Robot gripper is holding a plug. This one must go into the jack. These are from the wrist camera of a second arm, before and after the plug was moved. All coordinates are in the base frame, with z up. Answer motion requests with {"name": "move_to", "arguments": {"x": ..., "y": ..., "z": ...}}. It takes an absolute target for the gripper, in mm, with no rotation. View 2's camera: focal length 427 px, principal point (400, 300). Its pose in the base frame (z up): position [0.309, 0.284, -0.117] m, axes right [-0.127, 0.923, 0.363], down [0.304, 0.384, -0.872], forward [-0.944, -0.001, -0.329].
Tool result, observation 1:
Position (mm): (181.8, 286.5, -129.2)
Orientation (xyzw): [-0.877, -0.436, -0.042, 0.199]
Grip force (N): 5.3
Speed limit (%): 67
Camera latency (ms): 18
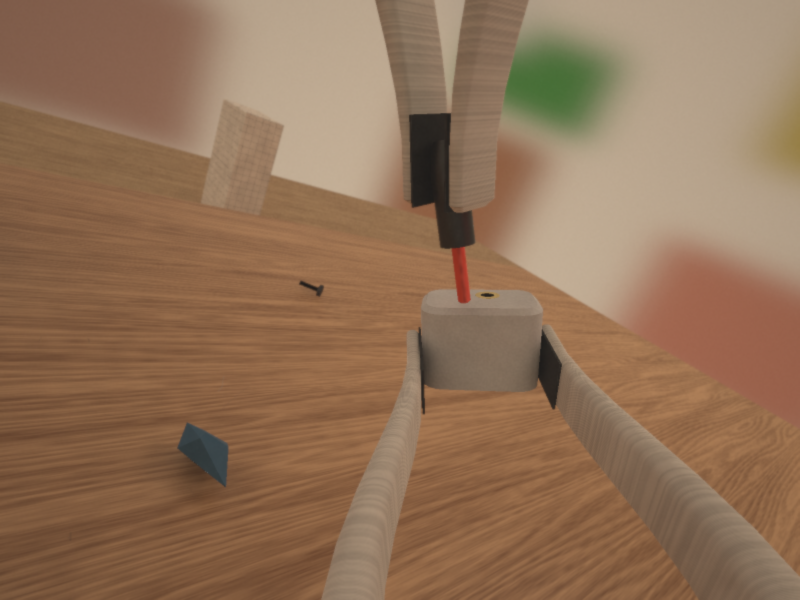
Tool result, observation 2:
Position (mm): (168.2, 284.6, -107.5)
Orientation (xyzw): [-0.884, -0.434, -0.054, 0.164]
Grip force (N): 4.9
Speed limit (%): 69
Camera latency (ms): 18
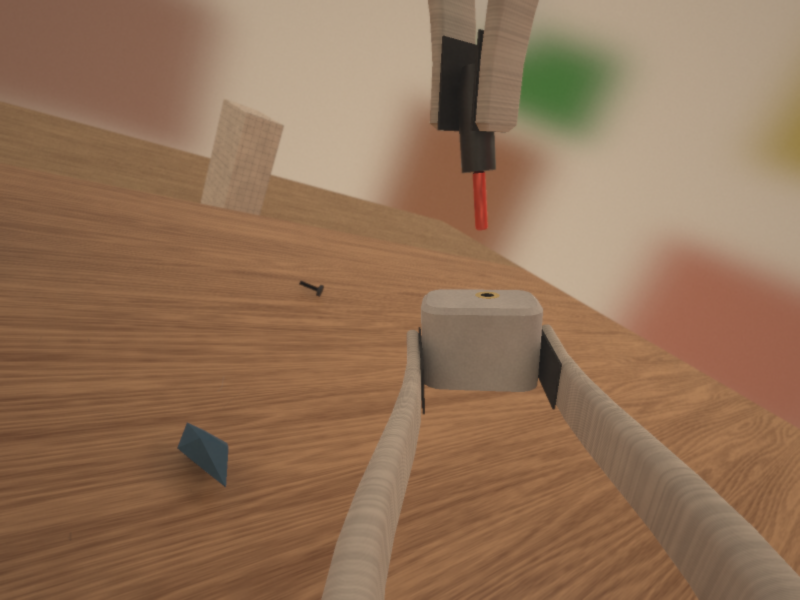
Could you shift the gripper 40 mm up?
{"name": "move_to", "arguments": {"x": 168.2, "y": 284.6, "z": -67.5}}
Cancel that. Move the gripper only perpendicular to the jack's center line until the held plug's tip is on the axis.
{"name": "move_to", "arguments": {"x": 165.0, "y": 287.1, "z": -106.4}}
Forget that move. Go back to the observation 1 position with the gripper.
{"name": "move_to", "arguments": {"x": 181.8, "y": 286.5, "z": -129.2}}
